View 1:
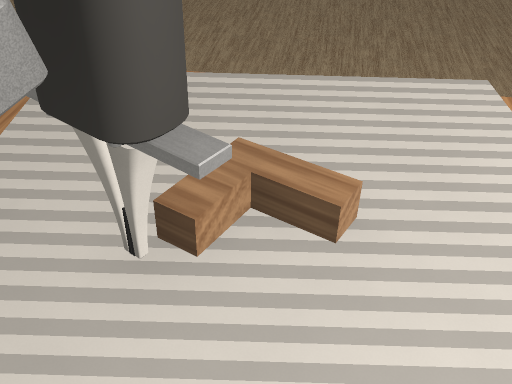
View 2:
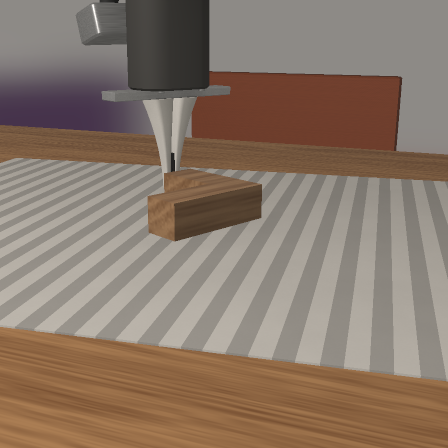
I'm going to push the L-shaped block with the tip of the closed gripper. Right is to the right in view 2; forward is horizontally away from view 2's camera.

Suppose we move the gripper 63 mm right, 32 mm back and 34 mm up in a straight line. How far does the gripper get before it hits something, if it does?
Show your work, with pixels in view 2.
Path of the gripper's tip: [171, 188] to [261, 149]
Height above the table: 6 mm to 40 mm
After 18 mm, a finger hits the L-shaped block at [190, 168].
Answer: About 18 mm
